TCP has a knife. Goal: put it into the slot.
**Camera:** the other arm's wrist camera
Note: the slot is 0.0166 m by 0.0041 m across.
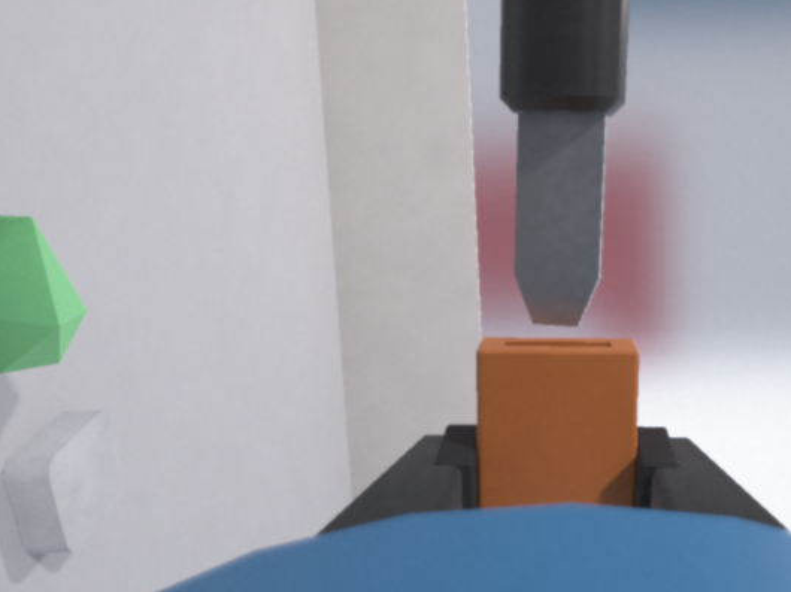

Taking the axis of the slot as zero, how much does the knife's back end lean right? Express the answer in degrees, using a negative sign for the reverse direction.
1
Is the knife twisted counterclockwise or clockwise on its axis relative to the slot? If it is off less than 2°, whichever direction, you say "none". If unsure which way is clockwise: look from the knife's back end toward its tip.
clockwise
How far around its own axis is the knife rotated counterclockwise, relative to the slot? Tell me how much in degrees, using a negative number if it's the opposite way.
-14
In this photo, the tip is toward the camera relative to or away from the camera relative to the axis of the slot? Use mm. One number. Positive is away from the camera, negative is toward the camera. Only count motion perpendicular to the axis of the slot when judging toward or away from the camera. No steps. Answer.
8.1
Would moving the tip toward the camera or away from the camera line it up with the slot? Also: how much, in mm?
8.1 mm toward
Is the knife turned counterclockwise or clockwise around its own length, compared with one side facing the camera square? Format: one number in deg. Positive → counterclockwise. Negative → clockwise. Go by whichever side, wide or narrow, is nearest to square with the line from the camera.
-14
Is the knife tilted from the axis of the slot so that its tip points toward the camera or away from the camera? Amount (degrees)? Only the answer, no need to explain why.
1° toward
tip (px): [555, 325]
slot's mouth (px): [557, 343]
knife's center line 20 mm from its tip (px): [559, 201]
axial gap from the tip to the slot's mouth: 1.7 mm
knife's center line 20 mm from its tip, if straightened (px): [556, 201]
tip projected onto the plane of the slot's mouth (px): [555, 335]
